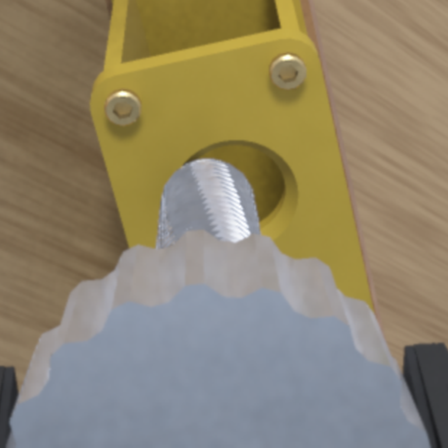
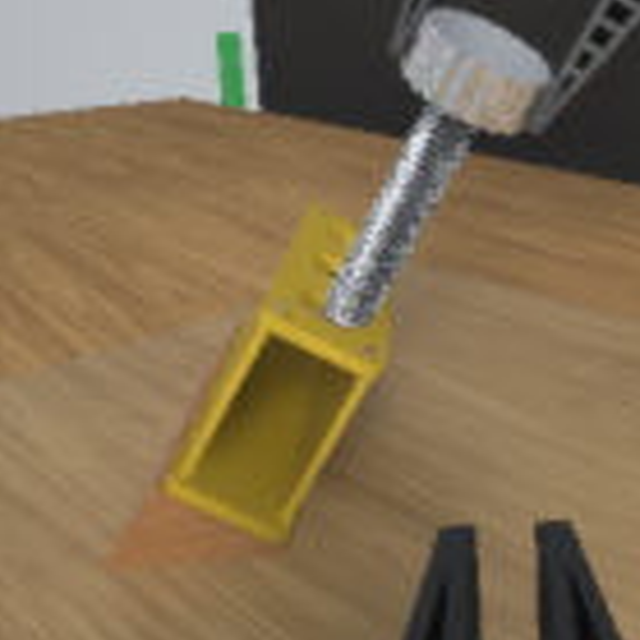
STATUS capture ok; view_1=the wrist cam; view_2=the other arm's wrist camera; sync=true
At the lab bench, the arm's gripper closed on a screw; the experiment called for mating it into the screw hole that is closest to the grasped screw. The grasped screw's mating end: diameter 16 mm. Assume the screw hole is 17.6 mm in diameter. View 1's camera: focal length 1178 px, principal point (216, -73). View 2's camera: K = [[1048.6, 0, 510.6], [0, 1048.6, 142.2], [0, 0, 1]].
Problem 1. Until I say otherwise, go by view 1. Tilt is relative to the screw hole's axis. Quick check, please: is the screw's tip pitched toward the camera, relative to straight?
No
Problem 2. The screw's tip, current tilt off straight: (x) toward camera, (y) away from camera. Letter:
y
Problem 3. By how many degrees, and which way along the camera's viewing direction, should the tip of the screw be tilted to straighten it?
15° toward the camera
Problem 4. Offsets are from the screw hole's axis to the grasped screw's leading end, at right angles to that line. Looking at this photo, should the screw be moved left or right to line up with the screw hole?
It should be moved right.
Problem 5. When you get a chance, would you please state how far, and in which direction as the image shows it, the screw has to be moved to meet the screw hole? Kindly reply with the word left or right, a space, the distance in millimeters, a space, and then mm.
right 4.7 mm
